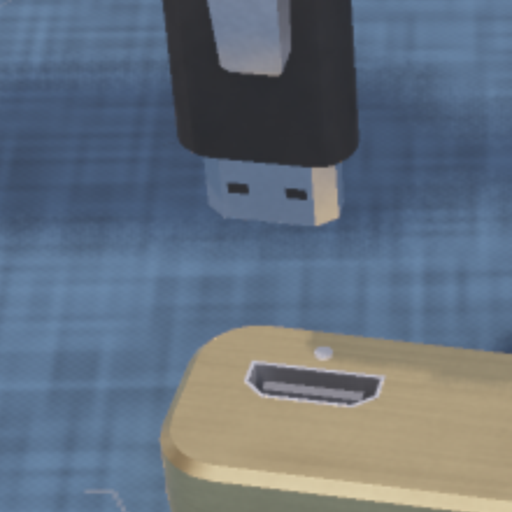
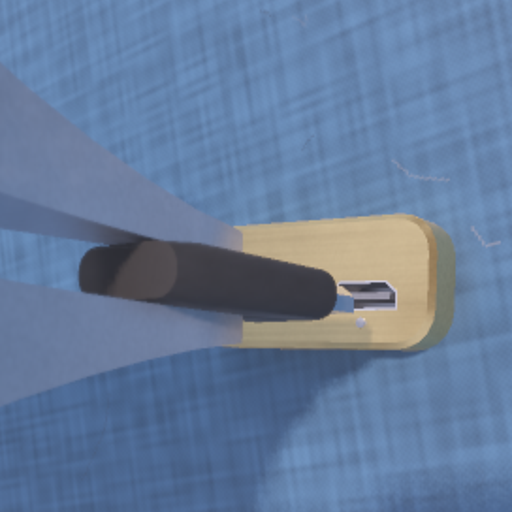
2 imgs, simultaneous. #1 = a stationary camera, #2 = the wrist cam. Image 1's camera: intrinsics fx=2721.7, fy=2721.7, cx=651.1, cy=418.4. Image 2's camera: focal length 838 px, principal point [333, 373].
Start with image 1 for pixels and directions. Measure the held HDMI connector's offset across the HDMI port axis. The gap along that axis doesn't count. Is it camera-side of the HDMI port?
No.

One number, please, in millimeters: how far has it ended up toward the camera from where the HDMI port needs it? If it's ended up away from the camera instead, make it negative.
-3.8 mm

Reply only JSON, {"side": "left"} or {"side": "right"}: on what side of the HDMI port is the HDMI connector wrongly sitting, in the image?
{"side": "left"}
